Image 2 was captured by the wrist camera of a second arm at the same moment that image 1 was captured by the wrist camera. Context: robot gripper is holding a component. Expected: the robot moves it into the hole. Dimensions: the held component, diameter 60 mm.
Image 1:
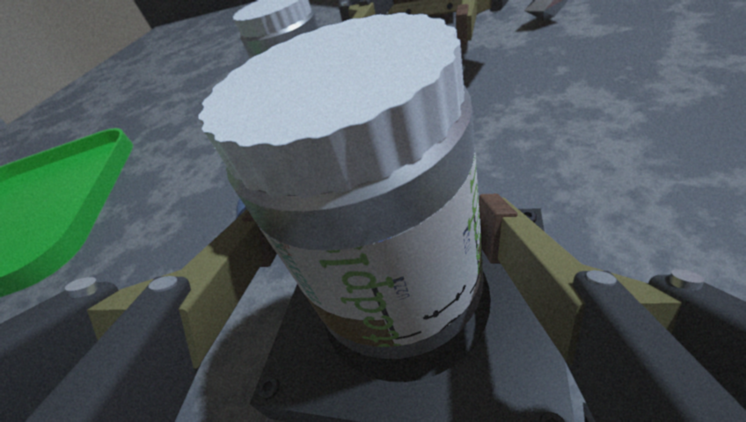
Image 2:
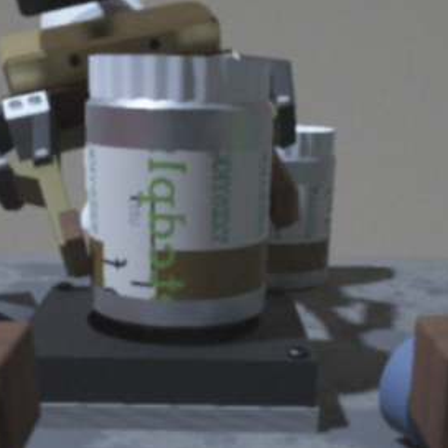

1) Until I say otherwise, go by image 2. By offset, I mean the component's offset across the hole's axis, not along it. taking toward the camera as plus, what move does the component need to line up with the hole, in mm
-3.5 mm
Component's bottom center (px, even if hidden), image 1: (397, 280)
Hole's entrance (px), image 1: (403, 296)
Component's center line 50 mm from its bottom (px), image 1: (362, 175)
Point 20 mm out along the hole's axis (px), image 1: (392, 263)
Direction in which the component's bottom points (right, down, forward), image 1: [0.24, 0.70, 0.67]
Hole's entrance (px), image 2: (174, 317)
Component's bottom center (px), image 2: (178, 306)
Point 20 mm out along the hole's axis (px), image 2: (174, 262)
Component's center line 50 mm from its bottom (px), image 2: (179, 159)
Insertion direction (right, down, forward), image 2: [-0.02, 0.94, 0.33]
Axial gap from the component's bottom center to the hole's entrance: 5.2 mm
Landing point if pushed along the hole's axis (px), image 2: (177, 320)
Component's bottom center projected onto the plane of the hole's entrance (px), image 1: (400, 287)
